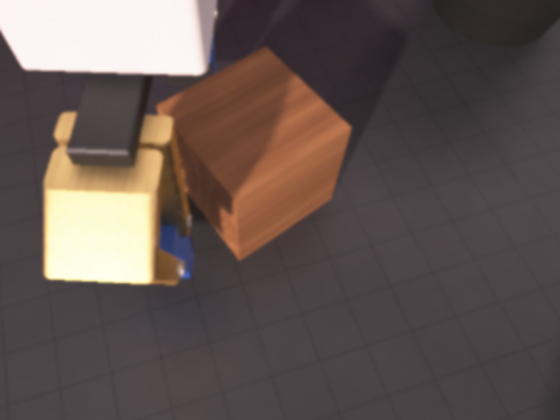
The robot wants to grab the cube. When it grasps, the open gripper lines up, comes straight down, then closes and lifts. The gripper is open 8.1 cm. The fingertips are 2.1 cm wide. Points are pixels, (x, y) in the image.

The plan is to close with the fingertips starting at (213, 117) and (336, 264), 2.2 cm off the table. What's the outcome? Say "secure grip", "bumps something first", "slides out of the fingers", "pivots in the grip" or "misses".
secure grip
